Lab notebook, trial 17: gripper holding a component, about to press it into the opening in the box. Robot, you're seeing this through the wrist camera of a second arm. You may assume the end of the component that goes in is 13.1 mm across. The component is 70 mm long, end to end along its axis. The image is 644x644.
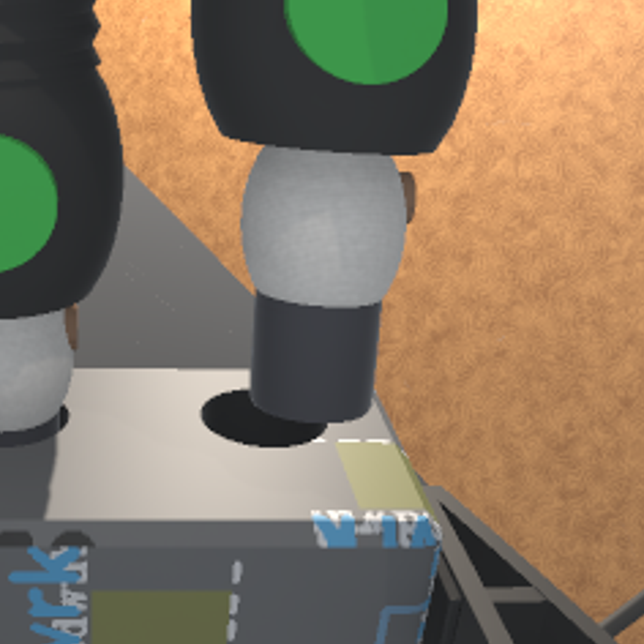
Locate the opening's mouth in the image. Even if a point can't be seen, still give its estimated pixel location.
(264, 416)

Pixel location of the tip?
(310, 402)

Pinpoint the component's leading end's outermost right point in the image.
(368, 408)

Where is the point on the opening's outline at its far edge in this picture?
(267, 390)

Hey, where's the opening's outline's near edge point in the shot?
(260, 446)

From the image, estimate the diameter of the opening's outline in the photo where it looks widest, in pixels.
123 px

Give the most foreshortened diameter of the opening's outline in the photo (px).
56 px

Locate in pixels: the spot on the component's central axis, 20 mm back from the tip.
(324, 214)

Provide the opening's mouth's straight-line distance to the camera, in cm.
13.8 cm

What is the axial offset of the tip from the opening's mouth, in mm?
9 mm

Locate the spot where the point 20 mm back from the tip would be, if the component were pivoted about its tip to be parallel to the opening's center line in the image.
(327, 220)

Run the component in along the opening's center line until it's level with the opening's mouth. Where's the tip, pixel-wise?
(302, 479)

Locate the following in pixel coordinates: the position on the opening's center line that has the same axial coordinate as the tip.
(269, 345)

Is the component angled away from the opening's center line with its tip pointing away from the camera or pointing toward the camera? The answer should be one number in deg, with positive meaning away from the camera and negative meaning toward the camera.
-7.2

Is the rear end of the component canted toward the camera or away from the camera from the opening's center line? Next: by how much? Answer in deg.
away, 7.2°

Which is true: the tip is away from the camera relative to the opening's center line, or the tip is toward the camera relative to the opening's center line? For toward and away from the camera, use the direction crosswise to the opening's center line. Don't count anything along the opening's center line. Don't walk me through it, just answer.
toward

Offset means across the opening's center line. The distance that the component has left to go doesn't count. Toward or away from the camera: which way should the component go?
Away from the camera

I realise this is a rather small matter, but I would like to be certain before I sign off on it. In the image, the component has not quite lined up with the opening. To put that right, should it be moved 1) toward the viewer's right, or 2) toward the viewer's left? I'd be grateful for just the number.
2

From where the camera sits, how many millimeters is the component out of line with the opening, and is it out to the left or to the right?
5 mm, to the right
